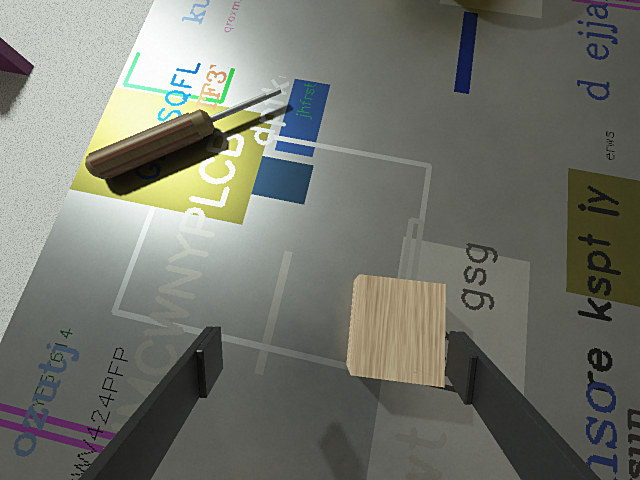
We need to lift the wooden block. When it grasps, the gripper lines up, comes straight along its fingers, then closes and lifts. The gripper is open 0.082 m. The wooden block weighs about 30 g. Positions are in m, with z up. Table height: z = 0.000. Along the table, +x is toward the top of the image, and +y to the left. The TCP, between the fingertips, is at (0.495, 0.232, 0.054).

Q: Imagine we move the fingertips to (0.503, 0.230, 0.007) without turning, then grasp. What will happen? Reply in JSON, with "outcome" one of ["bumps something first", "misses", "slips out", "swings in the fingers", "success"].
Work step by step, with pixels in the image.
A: Open fingertips: (255, 321) and (411, 324)
Their height above the table: 0.007 m
Way in: a finger hits the wooden block at (431, 369).
Answer: {"outcome": "bumps something first"}

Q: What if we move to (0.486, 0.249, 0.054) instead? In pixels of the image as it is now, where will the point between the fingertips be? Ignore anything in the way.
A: (284, 377)

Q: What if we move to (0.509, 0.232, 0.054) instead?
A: (333, 310)
